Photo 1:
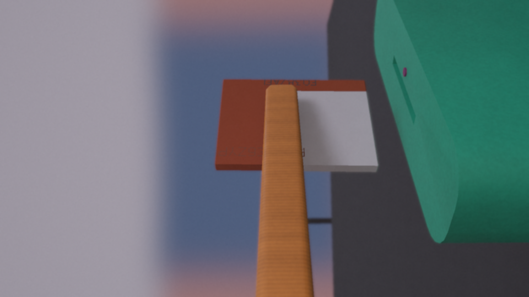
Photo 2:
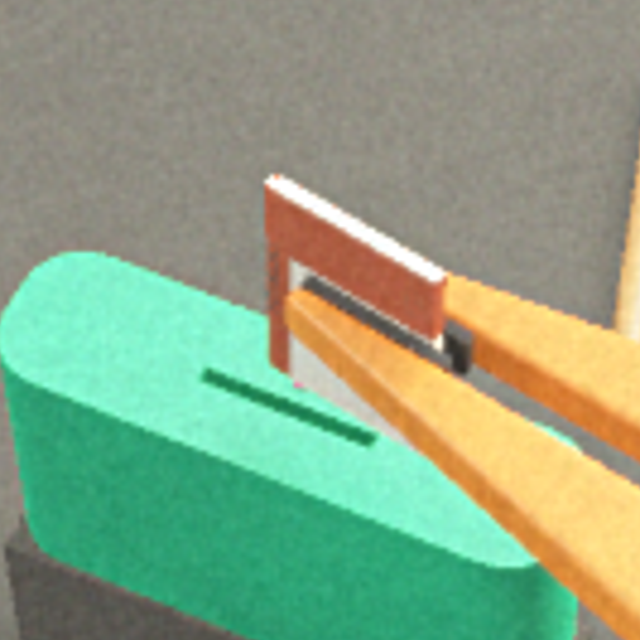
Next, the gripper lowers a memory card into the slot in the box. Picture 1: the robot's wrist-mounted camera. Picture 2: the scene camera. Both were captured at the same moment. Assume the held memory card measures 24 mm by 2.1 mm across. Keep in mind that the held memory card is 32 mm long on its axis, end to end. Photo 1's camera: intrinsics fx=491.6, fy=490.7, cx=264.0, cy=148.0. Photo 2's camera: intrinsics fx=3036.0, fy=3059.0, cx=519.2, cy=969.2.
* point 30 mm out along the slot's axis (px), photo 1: x=268, y=90
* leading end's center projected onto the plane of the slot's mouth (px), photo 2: x=352, y=449
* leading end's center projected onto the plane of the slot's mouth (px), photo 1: x=410, y=122
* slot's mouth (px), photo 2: x=288, y=407
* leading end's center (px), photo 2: x=352, y=407
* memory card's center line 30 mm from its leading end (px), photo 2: x=355, y=239
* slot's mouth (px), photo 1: x=403, y=87
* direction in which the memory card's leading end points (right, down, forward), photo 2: [-0.06, 0.47, 0.88]
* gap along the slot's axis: 8.4 mm
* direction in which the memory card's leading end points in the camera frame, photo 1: [1.00, 0.01, -0.01]
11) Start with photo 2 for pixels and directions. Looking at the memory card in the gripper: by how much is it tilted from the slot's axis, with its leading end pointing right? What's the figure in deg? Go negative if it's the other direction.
-1
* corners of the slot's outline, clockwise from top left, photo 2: x=205, y=366, x=379, y=435, x=371, y=449, x=197, y=380
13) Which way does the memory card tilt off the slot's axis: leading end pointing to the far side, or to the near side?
near side
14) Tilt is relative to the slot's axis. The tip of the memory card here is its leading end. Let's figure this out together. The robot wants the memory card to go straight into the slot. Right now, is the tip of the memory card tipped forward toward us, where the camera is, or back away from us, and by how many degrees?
Forward toward us, 2 degrees.
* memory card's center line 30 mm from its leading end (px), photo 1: x=228, y=121
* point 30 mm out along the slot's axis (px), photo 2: x=282, y=250
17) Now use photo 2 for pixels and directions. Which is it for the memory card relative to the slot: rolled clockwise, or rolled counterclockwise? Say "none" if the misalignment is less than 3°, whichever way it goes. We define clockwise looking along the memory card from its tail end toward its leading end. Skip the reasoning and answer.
clockwise
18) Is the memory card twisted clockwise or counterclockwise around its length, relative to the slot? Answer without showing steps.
clockwise
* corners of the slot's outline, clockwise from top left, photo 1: x=393, y=55, x=415, y=115, x=413, y=125, x=392, y=63
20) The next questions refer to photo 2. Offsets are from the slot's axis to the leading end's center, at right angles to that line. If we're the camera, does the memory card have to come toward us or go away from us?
away from us
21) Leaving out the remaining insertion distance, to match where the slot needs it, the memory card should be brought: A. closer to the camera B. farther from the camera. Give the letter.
B
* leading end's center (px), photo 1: x=370, y=123
